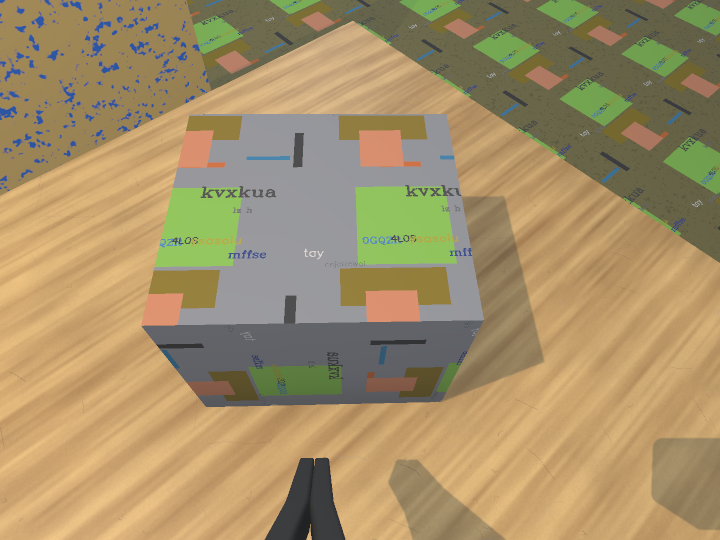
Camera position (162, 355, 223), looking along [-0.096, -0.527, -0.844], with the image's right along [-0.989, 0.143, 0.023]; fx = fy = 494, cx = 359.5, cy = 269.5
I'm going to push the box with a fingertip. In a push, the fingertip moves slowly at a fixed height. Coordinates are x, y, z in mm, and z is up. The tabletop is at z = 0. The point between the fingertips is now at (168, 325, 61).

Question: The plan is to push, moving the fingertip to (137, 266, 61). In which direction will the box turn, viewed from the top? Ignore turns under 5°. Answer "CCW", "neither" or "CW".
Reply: CCW

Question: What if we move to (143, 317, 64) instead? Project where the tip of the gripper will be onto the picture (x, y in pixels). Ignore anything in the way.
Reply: (390, 431)

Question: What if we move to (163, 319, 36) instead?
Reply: (332, 467)
